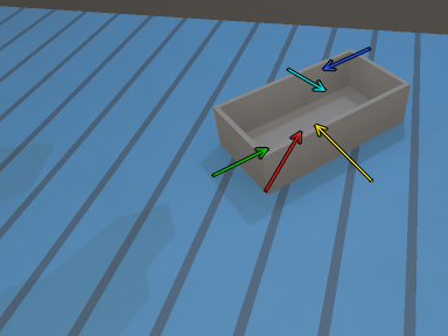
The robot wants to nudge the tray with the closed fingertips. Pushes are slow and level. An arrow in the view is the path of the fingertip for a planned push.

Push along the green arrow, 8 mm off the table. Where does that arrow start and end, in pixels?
From [213, 175] to [266, 149]

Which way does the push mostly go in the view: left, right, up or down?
right

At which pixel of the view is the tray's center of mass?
[313, 119]

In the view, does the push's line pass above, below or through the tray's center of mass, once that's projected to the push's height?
Through it

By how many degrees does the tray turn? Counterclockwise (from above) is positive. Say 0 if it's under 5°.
0
